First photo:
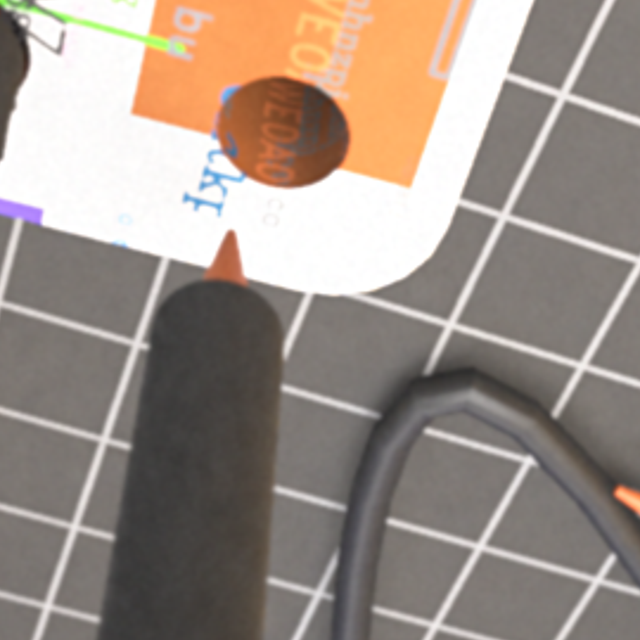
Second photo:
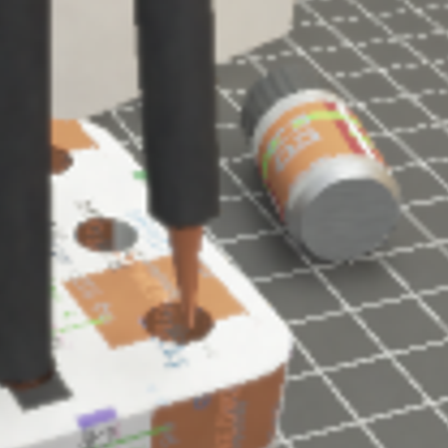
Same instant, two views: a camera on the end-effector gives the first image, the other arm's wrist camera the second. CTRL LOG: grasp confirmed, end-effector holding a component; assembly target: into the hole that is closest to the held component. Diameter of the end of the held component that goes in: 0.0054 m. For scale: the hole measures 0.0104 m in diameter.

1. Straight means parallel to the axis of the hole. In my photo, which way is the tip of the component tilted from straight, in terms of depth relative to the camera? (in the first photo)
Away from the camera
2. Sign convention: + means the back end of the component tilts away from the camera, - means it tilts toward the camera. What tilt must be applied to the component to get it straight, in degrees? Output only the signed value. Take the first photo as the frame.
+13
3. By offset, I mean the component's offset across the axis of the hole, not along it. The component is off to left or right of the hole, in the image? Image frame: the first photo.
Left
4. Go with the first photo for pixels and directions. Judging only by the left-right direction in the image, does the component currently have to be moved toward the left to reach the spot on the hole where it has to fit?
No
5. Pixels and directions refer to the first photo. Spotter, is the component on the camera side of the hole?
No
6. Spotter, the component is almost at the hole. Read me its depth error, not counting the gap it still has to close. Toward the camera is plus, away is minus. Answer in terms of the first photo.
-6.4 mm
